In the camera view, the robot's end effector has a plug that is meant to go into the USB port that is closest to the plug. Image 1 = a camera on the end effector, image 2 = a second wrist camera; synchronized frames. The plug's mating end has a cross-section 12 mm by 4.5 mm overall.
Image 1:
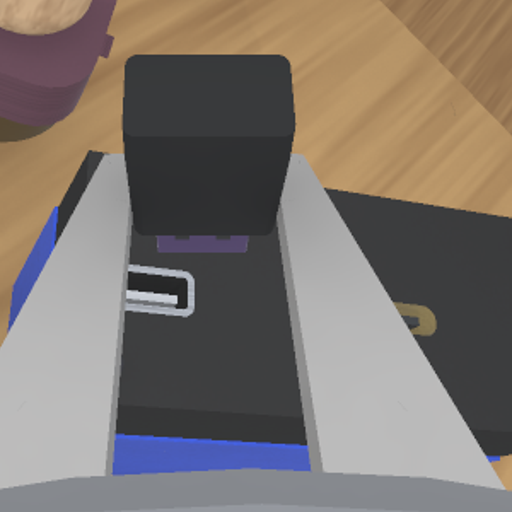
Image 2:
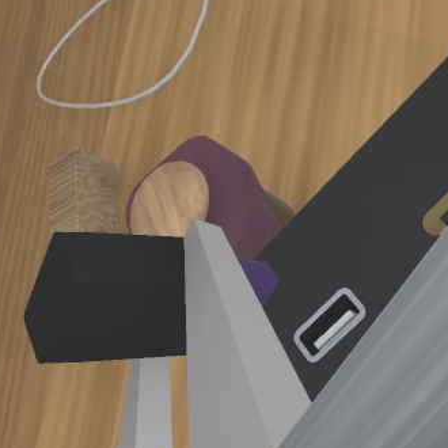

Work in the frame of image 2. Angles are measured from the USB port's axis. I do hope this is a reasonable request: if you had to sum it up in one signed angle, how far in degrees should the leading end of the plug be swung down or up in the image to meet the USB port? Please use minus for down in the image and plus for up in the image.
-17°

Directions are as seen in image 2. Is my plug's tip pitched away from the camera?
No.
